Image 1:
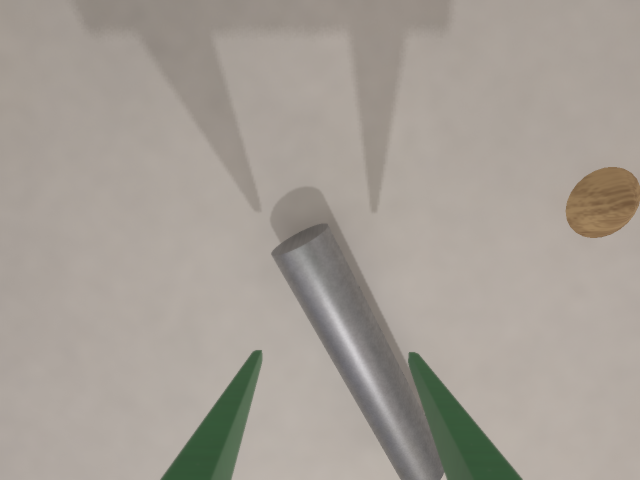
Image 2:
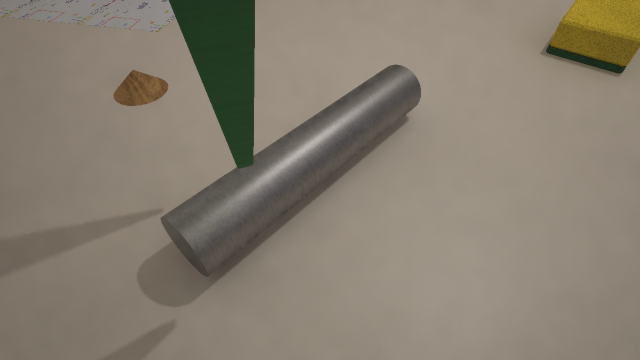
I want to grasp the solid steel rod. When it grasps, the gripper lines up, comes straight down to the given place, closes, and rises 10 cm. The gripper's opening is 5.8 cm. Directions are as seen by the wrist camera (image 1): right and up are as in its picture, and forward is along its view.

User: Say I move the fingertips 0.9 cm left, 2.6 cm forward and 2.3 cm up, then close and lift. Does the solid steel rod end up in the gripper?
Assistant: No.
